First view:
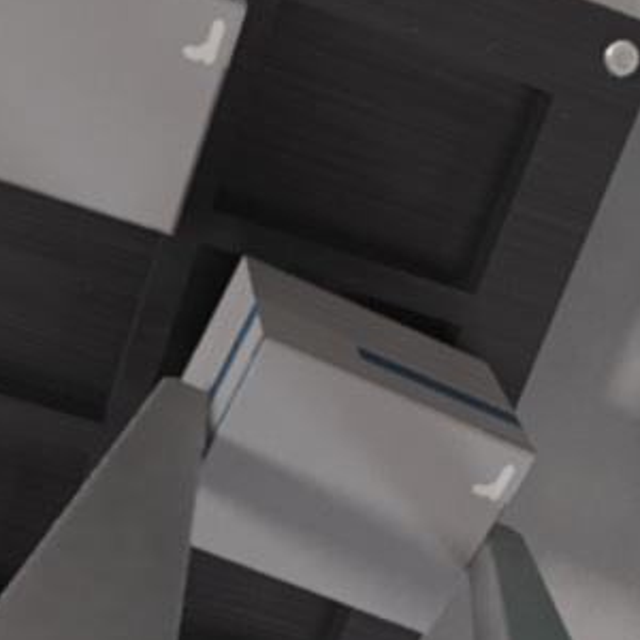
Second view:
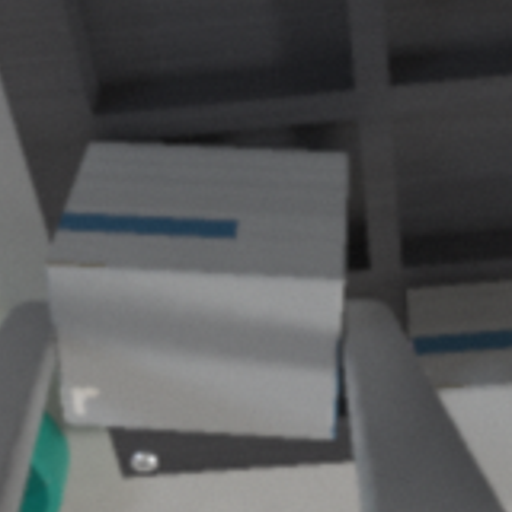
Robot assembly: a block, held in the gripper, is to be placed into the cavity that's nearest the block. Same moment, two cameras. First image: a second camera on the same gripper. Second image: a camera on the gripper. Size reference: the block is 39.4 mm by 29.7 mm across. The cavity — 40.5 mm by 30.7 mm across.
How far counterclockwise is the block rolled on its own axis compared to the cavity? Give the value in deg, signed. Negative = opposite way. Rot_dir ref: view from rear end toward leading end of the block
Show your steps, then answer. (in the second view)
Across its leading end, its midline runs from (102, 218) to (339, 230)
Matched to the cavity, that would run from (104, 230) to (339, 217)
So it's rolled about 7° clockwise
=> -7
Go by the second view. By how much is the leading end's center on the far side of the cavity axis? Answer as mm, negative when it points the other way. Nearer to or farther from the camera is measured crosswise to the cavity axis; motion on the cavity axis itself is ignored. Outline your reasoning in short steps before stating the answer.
The second view: leading end at (220, 224), cavity at (240, 209)
The first view: leading end at (321, 395), cavity at (299, 380)
Let g be the gap along the axis, d the offset away from the second view's camera, and s the offset to the right in the second view
s ≈ -3.1 mm
In the second view it looks 2.6 mm out along the axis: 0.6 g + 0.8 d + 0.01 s = 2.6
In the first view it looks 2.8 mm out along the axis: 0.34 g - 0.71 d - 0.61 s = 2.8
Solving: g = 3.7 mm, d = 0.5 mm
=> 0.5
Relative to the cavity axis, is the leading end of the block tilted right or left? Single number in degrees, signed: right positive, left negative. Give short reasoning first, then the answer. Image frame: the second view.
Leading end at (220, 224)
30 mm back along its center line: (197, 348)
If it were straight, that would be at (210, 354)
The difference has a component of 13.4 px left
At about 7.16 px/mm, that's 13.4 / 7.16 = 1.9 mm
Its rear end leans asin(1.9 / 30) = 4° that way, so its leading end points right
=> 4
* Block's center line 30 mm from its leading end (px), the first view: (348, 488)
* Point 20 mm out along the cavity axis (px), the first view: (309, 429)
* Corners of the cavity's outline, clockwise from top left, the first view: (200, 241), (463, 326), (391, 508), (136, 434)
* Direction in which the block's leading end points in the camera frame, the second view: [0.08, -0.59, 0.80]
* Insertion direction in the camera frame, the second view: [0.02, -0.62, 0.78]
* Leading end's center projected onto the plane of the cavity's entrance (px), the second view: (221, 210)
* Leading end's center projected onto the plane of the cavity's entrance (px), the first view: (319, 387)
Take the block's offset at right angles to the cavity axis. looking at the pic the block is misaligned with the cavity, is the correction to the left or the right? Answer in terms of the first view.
to the left
